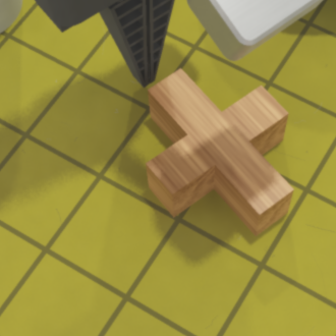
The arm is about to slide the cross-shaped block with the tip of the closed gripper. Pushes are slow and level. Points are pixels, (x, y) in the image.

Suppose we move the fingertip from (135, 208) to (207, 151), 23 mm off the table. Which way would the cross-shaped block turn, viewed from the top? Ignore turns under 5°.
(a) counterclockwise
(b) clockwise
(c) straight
c

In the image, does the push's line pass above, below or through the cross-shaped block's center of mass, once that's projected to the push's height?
Through it

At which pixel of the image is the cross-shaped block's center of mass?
(217, 151)

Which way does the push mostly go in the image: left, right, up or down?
right
